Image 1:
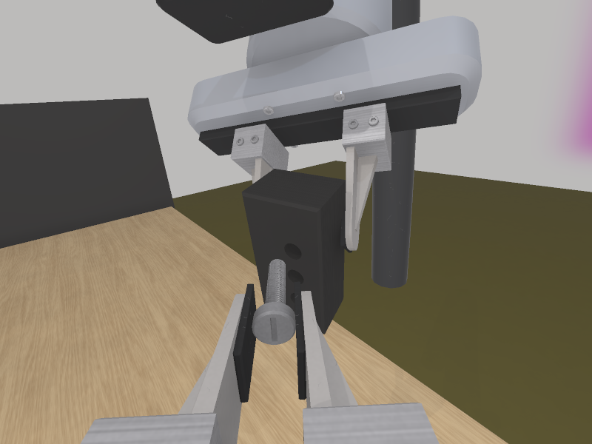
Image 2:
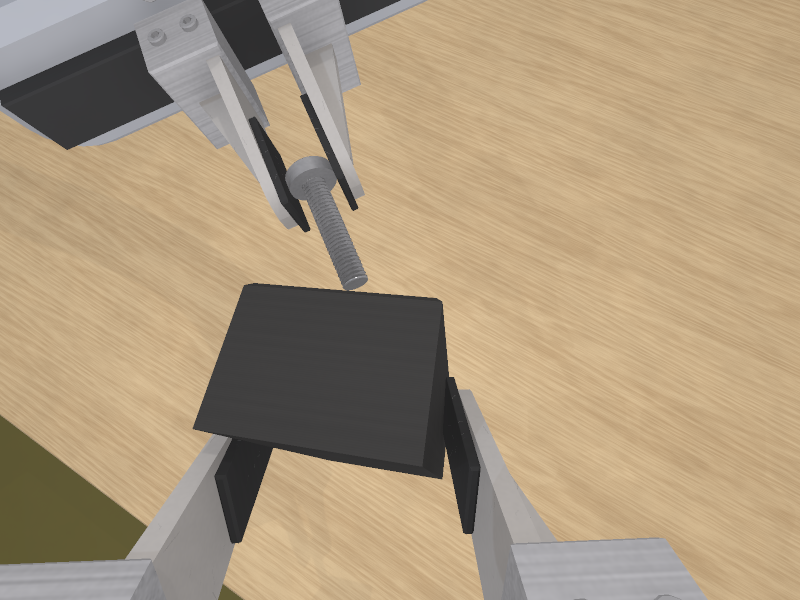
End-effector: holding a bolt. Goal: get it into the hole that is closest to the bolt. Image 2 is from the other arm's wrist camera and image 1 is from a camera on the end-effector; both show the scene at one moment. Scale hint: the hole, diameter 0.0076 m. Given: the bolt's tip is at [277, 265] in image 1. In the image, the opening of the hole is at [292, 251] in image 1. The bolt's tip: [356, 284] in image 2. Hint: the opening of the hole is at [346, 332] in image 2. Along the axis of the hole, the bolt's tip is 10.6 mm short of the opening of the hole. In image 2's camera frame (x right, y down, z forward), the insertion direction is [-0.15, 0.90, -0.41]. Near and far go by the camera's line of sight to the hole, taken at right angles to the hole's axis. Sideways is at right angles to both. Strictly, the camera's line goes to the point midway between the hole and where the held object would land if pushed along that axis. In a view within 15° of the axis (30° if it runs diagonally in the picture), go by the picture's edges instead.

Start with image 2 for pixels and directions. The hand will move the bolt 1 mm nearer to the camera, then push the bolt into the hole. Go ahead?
Not yet. That move goes the wrong way. Swing the bolt's rear end 33.0° to the right, pivoting on its leading end. Move the bolt 1 mm further from the camera. Then guide it straight in.
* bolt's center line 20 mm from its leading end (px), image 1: [275, 302]
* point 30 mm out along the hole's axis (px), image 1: [245, 308]
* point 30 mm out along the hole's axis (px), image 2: [373, 215]
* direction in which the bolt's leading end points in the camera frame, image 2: [0.40, 0.87, -0.28]
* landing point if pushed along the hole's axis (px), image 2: [345, 329]
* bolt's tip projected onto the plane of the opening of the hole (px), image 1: [292, 248]
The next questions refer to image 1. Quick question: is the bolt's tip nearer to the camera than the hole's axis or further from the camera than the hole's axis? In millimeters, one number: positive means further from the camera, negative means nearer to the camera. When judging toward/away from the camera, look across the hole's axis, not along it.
-1
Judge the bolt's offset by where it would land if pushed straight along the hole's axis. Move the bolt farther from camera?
Yes
